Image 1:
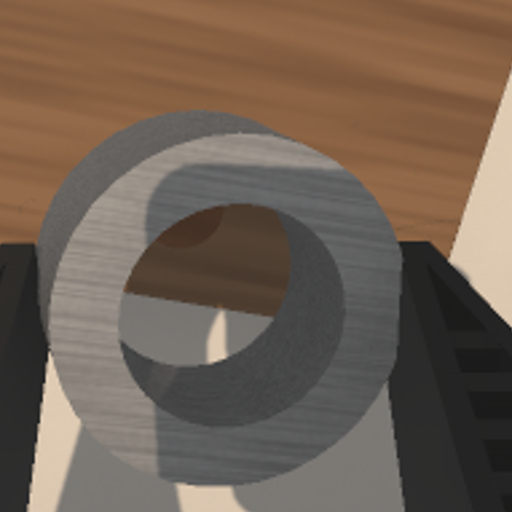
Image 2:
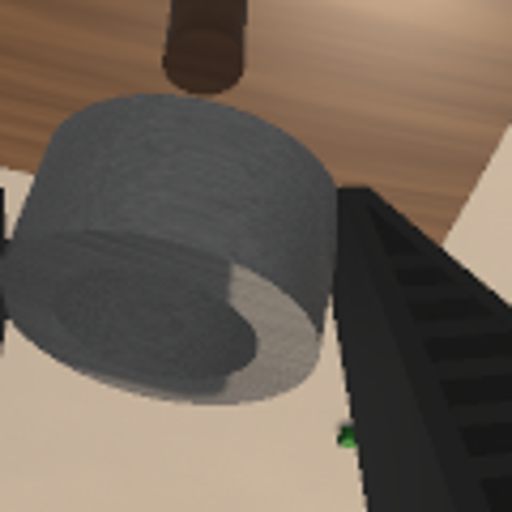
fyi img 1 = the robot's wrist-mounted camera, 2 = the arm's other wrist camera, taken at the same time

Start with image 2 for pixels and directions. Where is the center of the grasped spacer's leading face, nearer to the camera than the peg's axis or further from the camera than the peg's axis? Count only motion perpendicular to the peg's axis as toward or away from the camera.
further
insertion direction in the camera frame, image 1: [-0.07, -0.44, 0.90]
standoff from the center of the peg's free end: 23.8 mm
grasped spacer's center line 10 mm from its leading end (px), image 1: [213, 295]
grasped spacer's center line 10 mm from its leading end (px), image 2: [172, 264]
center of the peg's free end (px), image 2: [203, 64]
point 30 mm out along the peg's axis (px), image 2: [187, 228]
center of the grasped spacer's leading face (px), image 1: [193, 270]
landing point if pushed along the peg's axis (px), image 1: [181, 202]
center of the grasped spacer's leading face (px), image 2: [191, 195]
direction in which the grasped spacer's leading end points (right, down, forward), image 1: [-0.21, -0.31, 0.93]

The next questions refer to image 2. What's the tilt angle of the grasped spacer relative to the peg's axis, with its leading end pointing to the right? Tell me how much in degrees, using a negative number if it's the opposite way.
8.0

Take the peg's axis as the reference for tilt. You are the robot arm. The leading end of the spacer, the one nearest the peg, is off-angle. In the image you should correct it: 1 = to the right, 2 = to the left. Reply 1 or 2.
2

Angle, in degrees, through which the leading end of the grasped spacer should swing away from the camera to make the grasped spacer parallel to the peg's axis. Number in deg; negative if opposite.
7.7

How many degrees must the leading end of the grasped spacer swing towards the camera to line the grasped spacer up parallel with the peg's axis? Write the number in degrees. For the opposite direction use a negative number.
-7.7
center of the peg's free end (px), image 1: [181, 208]
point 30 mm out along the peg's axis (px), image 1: [197, 300]
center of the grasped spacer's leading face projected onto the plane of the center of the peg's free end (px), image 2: [203, 70]
